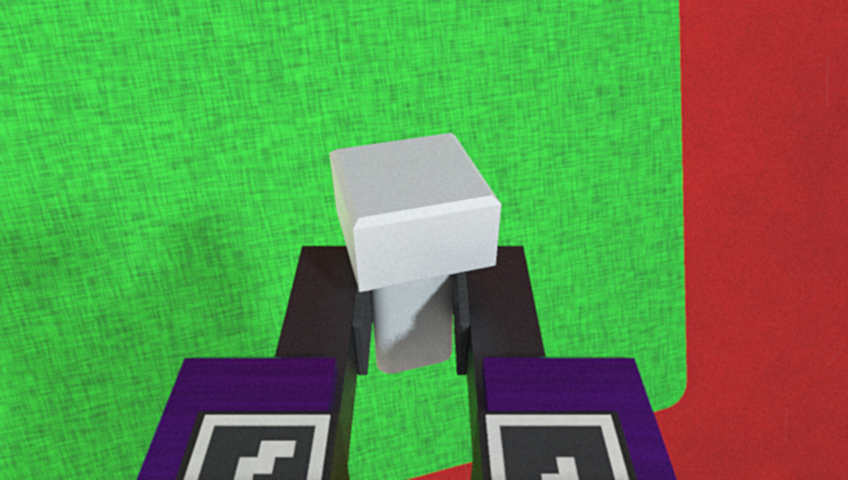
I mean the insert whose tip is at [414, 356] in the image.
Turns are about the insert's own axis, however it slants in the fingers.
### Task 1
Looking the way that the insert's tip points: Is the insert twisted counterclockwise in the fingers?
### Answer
yes
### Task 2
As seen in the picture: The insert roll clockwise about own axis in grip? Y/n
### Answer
no
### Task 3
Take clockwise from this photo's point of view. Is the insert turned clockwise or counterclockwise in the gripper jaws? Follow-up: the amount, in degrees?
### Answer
16° counterclockwise
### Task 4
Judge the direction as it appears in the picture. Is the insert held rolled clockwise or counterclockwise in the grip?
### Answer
counterclockwise
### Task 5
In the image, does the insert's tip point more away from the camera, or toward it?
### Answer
away
